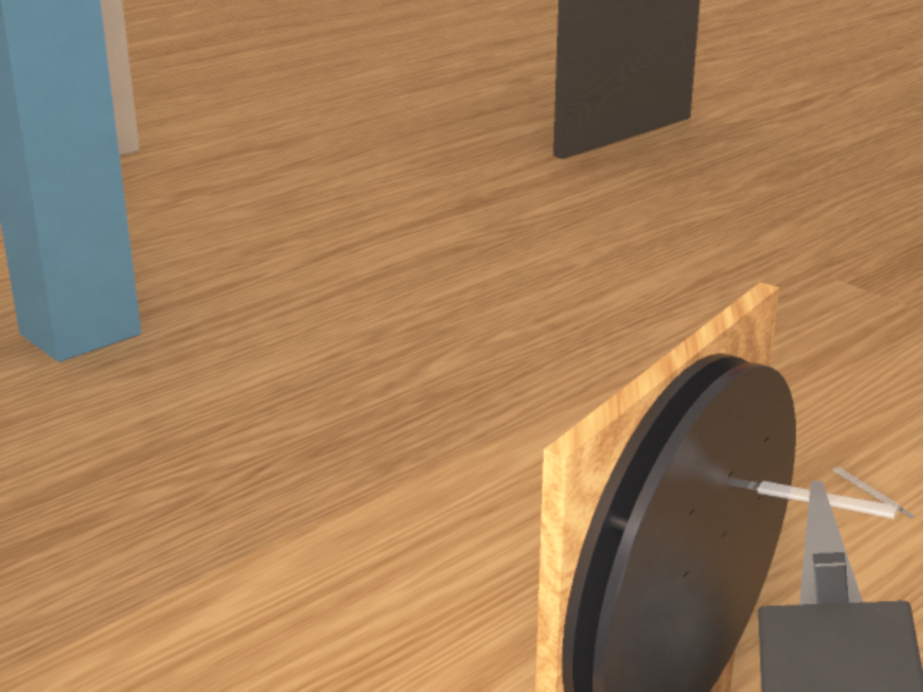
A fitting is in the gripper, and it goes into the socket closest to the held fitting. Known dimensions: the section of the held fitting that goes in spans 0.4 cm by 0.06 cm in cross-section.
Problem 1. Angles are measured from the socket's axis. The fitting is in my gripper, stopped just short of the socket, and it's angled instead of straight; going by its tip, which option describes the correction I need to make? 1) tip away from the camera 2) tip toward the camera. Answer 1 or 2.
2
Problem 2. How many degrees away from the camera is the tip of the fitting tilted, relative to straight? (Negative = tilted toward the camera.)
4°
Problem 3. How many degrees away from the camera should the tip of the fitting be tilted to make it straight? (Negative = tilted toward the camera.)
-4°
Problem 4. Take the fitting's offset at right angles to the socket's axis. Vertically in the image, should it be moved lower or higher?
Higher
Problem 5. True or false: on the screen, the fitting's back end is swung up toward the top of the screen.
True
